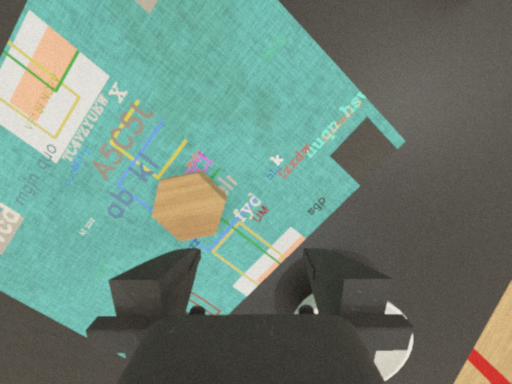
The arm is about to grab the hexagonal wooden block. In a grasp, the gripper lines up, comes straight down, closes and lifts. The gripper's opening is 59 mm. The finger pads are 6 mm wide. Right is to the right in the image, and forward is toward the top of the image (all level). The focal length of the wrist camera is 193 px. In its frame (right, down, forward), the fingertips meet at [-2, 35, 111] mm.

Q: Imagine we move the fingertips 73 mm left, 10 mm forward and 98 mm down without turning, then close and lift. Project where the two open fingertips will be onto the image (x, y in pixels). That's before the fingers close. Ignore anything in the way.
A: [155, 192] and [211, 193]

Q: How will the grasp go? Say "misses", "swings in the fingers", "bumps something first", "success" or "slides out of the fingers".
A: bumps something first

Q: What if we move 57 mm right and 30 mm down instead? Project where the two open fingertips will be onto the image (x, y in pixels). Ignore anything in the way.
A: [289, 229] and [369, 229]

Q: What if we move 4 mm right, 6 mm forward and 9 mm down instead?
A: [210, 236] and [306, 236]

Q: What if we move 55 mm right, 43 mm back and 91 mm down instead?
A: [275, 240] and [329, 240]

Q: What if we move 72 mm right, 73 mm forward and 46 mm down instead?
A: [311, 125] and [393, 126]

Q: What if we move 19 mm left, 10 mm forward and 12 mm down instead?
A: [174, 228] and [269, 228]

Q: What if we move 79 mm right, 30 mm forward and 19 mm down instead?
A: [330, 193] and [421, 194]

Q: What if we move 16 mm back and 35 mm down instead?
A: [214, 246] and [290, 246]

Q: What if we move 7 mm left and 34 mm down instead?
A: [203, 227] and [282, 227]
